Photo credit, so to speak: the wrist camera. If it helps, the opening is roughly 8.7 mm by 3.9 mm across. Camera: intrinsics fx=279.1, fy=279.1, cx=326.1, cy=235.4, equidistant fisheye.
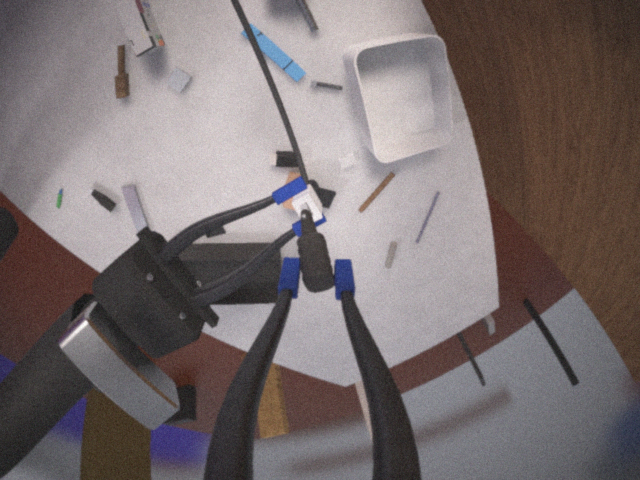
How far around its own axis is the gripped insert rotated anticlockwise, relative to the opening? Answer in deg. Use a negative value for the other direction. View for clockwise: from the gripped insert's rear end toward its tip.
-11.7

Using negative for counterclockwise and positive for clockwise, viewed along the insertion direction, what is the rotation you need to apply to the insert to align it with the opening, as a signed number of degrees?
-11.7°

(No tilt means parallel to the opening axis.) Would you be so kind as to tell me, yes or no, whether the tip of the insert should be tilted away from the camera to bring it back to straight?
Yes

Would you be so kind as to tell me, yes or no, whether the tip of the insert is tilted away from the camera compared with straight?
No

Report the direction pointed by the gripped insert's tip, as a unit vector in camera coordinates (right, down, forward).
[-0.18, -0.74, 0.65]

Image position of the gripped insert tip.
[305, 208]

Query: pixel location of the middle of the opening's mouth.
[307, 210]

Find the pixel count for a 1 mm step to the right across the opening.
1.8

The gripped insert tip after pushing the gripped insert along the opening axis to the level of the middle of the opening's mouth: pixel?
[305, 207]

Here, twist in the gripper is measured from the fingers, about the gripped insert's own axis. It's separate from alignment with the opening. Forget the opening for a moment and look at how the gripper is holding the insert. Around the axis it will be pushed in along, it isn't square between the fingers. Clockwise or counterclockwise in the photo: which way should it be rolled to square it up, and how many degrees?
clockwise, 16.5 degrees

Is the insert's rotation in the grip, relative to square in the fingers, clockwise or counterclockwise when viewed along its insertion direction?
Counterclockwise

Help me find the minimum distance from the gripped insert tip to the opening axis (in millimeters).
2.1
